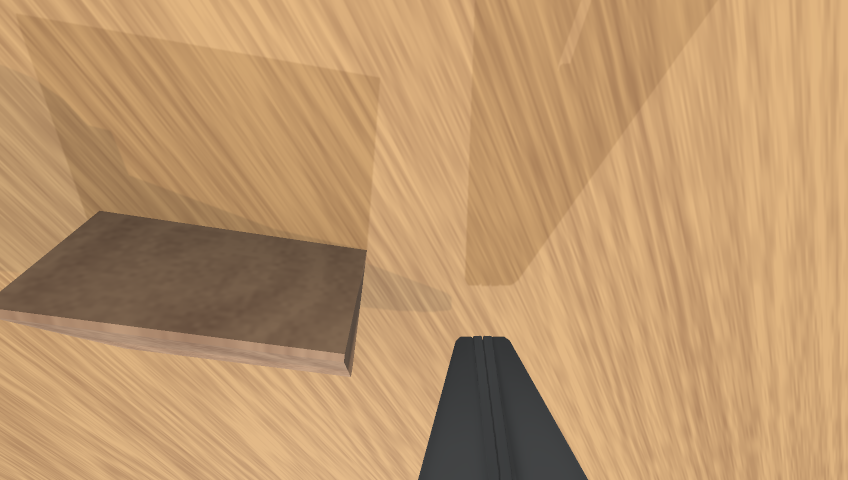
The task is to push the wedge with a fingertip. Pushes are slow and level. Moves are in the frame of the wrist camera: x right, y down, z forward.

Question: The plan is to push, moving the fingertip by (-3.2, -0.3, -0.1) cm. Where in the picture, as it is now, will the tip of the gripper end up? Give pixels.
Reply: (339, 332)

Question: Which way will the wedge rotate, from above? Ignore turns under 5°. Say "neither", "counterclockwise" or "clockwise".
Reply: neither

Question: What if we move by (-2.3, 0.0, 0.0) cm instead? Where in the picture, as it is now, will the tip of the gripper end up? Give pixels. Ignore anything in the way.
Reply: (380, 343)

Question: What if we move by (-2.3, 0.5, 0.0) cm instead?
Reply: (380, 364)
